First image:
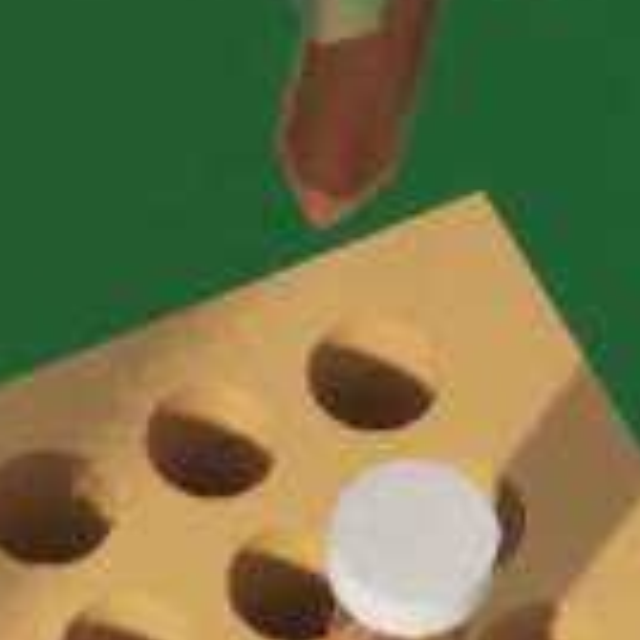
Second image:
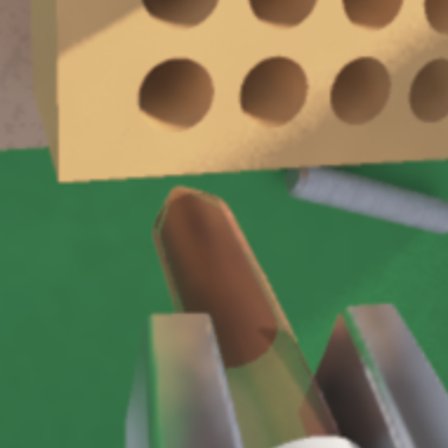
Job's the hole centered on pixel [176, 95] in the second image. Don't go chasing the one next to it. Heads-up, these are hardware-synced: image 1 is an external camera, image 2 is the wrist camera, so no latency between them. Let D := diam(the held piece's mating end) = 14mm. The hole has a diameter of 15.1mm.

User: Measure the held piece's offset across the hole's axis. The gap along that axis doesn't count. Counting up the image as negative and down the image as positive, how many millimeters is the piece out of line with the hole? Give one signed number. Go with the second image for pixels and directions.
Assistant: +16.4 mm

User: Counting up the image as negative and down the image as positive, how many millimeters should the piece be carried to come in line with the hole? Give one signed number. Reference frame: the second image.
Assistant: -16.4 mm

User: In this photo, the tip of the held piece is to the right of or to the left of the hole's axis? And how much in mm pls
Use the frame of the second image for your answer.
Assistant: 0.5 mm left

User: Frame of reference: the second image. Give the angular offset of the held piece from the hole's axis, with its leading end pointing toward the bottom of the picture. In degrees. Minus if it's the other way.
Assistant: 1

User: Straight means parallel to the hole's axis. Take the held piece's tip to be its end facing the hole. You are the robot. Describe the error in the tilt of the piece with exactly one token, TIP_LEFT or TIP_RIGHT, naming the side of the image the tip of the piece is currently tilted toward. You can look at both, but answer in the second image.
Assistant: TIP_RIGHT

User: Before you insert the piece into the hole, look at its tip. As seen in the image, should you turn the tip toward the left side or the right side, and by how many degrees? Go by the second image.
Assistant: The left side, 5 degrees
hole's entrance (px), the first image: (373, 374)
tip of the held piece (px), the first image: (321, 214)
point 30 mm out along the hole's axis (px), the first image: (398, 220)
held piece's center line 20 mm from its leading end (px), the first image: (350, 103)
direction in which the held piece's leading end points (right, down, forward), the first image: [-0.09, 0.41, 0.91]
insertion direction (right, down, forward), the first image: [-0.01, 0.39, 0.92]
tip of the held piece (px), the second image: (179, 195)
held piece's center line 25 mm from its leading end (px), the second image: (210, 269)
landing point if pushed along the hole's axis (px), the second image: (166, 174)
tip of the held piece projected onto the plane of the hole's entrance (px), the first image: (315, 259)
